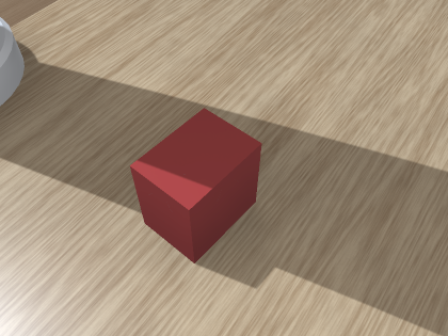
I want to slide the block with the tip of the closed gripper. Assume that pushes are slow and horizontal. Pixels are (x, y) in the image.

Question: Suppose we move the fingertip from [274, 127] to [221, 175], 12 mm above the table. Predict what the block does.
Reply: It slides along with almost no turn.
